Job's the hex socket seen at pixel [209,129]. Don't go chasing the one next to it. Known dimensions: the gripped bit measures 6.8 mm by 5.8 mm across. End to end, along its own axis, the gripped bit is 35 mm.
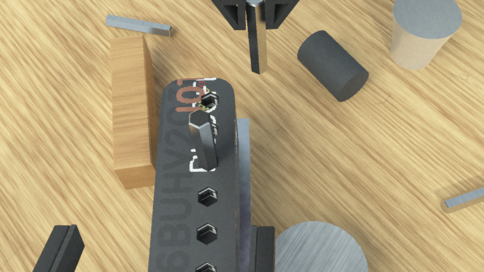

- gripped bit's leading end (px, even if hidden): [259, 67]
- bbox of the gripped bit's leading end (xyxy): [252, 61, 266, 74]
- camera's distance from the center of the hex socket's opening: 16.8 cm
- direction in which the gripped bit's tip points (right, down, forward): [0.03, 0.46, 0.89]
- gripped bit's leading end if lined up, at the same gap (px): [209, 129]
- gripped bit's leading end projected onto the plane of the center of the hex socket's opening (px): [259, 68]

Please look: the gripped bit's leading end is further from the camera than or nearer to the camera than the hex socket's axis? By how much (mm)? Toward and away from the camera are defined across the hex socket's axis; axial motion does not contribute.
further, 24.1 mm

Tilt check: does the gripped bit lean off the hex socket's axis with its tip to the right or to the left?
right

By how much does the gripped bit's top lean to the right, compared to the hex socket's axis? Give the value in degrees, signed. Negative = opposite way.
-2.2

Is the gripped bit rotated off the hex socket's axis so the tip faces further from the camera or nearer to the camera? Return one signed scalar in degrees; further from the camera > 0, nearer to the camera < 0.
0.9
